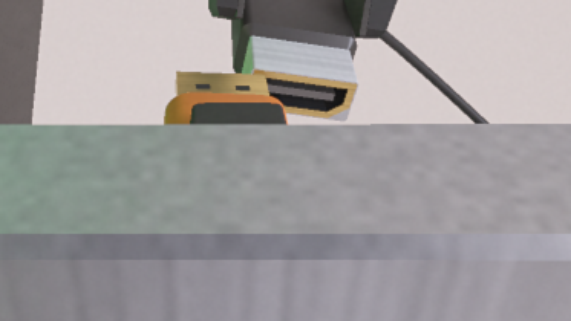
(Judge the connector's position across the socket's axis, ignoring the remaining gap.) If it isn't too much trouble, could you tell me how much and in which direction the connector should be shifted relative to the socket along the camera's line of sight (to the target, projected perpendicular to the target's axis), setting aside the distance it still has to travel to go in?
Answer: 4 mm away from the camera
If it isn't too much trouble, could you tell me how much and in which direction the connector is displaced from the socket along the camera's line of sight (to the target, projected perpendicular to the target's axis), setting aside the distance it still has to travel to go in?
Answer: 4 mm toward the camera
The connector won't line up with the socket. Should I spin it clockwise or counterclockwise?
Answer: Spin it 4° clockwise.
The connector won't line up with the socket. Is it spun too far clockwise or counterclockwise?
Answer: It's spun 4° too far counterclockwise.
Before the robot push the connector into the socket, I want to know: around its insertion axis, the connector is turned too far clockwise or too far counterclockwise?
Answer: Too far counterclockwise
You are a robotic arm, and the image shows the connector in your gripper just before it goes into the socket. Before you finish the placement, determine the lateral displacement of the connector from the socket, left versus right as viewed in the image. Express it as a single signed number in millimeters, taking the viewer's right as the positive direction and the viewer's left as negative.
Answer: -13 mm
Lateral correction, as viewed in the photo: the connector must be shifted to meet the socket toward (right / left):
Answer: Right
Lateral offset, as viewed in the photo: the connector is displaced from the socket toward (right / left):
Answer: Left
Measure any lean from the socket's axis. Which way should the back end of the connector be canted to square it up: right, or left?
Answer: It should be canted left.
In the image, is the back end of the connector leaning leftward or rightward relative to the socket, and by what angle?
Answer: Rightward, 4°
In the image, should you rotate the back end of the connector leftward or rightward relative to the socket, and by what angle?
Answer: Leftward, 4°
